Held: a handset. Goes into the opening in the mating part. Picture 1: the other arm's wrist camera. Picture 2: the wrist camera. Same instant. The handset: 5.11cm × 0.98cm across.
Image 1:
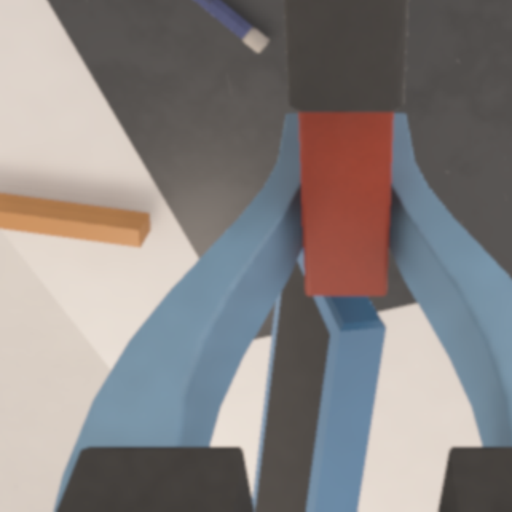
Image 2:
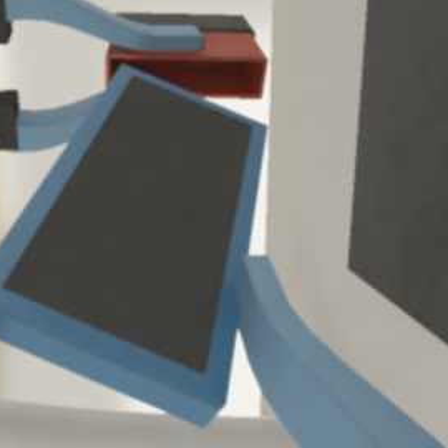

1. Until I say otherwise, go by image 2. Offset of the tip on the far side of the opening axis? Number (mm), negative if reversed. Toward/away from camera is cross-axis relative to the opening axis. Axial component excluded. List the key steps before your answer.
Image 2: tip at [189, 105], opening at [185, 77]
Image 1: tip at [327, 259], opening at [346, 203]
Let g be the gap along the axis, d the offset away from image 2's camera, and s the offset to the right in image 2
s ≈ 0.0 mm
In image 2 it looks 9.3 mm out along the axis: 0.29 g + 0.96 d = 9.3
In image 1 it looks 13.1 mm out along the axis: 0.82 g - 0.14 d - 0.56 s = 13.1
Solving: g = 16.8 mm, d = 4.6 mm
Answer: 4.6
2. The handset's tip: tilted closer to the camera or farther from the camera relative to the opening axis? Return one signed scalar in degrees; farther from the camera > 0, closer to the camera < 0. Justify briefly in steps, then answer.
Tip at [189, 105]
50 mm back along its center line: [156, 191]
If it were straight, that would be at [201, 173]
The difference has a component of 12.6 px farther from the camera
At about 3.45 px/mm, that's 12.6 / 3.45 = 3.7 mm
Its back end leans asin(3.7 / 50) = 4° that way, so its tip points closer to the camera
Answer: -4
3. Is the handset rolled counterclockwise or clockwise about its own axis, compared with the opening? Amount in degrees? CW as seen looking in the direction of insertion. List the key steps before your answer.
Across its tip, its midline runs from [121, 76] to [258, 134]
Matched to the opening, that would run from [118, 97] to [266, 114]
So it's rolled about 18° clockwise
Answer: Clockwise, 18°
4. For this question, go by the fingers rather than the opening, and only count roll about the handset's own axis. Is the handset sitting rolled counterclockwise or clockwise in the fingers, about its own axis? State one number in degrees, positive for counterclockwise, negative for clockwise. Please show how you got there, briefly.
Across its tip, its midline runs from [121, 76] to [258, 134]
Square in the fingers, that would run from [118, 95] to [265, 116]
So it's rolled about 16° clockwise
Answer: -16
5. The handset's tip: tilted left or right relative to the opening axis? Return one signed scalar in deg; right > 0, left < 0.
14
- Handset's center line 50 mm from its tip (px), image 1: [303, 440]
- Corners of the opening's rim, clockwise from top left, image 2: [109, 58], [264, 62], [258, 95], [109, 91]
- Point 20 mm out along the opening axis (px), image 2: [188, 95]
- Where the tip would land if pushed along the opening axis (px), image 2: [187, 89]
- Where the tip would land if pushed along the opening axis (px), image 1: [326, 200]
